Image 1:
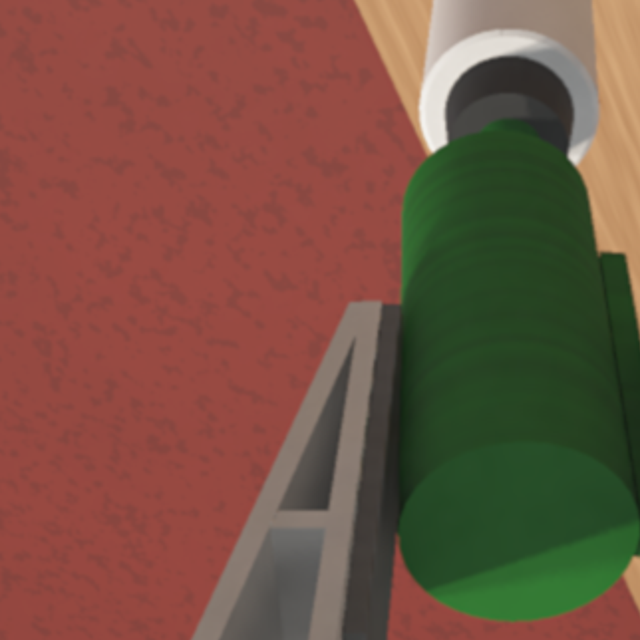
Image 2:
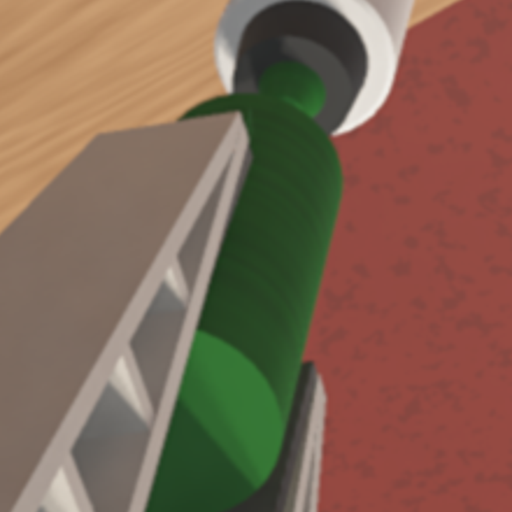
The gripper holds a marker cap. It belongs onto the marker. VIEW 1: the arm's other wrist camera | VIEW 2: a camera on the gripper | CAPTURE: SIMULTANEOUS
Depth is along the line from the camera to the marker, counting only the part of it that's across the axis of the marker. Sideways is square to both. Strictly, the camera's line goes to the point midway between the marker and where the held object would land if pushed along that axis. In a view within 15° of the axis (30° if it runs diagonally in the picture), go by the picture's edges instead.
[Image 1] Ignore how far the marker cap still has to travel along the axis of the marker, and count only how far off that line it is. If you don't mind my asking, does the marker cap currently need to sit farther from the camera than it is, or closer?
farther
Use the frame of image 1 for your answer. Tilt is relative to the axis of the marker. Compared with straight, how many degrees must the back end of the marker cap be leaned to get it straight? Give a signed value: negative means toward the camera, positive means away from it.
-3°
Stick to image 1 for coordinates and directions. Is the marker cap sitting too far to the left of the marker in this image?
Yes
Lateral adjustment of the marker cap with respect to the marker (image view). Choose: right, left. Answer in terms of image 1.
Right
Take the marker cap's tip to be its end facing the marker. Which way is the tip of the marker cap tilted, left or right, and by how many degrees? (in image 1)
Left, 3 degrees
